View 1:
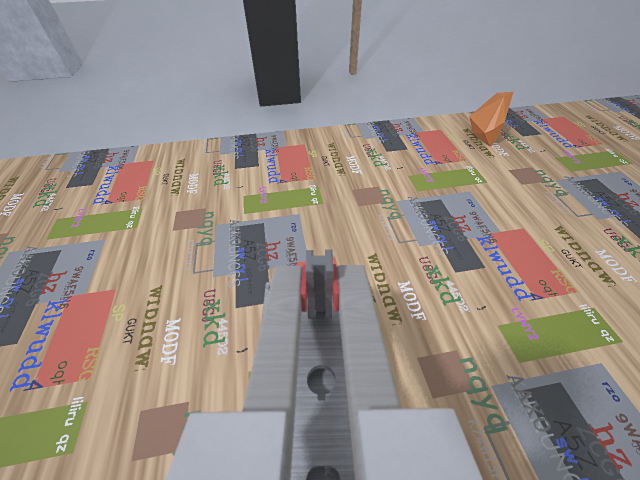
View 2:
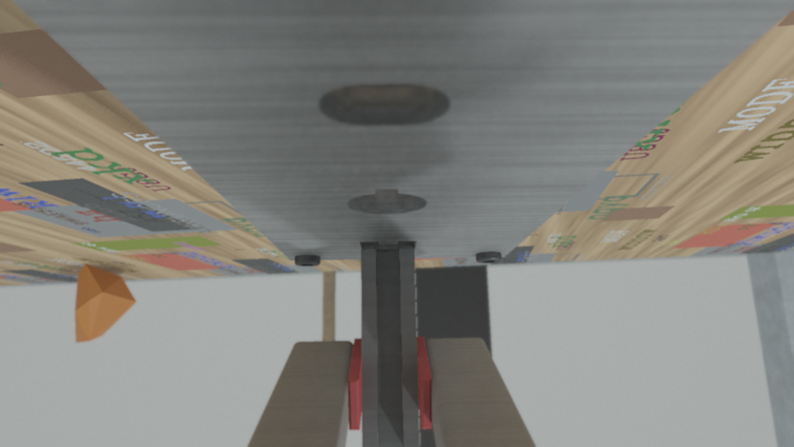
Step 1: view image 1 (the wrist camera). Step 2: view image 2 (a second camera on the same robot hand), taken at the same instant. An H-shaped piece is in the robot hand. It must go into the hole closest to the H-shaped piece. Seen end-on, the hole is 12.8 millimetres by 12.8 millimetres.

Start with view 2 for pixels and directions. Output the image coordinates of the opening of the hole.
(388, 246)

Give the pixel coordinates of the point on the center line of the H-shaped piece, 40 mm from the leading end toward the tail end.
(390, 432)

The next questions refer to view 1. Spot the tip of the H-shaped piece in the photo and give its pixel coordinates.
(320, 308)

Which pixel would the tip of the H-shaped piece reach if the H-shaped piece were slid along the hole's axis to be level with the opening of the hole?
(320, 308)

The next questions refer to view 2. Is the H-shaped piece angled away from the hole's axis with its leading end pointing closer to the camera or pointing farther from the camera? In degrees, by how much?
0.0°

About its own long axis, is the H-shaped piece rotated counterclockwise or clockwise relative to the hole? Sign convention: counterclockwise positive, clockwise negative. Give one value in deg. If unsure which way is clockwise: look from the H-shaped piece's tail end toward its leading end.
-0.2

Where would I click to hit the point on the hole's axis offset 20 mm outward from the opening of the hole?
(389, 333)

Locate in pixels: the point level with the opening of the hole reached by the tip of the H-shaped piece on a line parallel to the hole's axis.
(387, 246)

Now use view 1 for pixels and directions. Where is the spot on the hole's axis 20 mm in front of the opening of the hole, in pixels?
(319, 287)

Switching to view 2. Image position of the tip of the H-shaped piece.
(387, 250)

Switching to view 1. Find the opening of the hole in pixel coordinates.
(319, 307)

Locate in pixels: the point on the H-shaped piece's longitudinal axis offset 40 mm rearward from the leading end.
(319, 263)

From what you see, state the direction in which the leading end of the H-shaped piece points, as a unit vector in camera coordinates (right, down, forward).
[0.01, 0.66, 0.75]

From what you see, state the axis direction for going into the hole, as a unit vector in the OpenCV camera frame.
[0.01, 0.66, 0.75]
